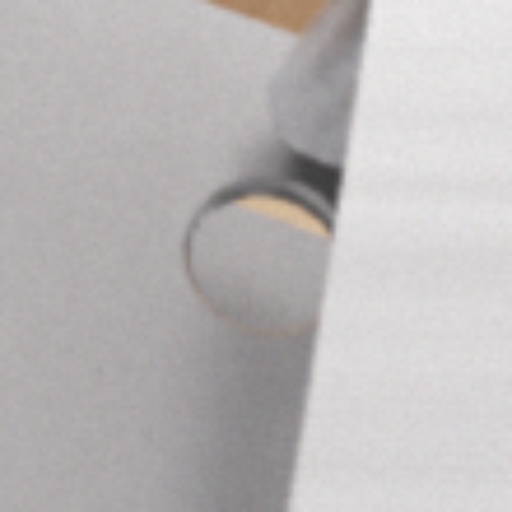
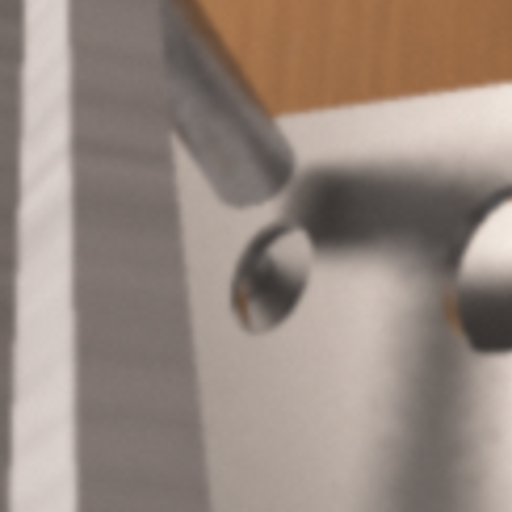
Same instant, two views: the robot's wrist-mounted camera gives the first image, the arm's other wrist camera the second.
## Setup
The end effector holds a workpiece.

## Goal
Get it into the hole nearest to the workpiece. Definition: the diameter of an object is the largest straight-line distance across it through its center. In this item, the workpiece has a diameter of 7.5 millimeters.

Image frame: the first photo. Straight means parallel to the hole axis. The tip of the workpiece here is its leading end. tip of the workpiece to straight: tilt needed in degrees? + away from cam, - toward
+17°
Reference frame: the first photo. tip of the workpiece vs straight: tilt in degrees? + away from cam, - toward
-17°
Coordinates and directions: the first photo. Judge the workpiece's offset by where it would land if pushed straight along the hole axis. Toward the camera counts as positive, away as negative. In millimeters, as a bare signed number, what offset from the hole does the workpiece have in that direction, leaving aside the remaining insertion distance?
-7
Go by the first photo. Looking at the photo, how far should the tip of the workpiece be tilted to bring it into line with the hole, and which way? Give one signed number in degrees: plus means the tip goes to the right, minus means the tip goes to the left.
15°
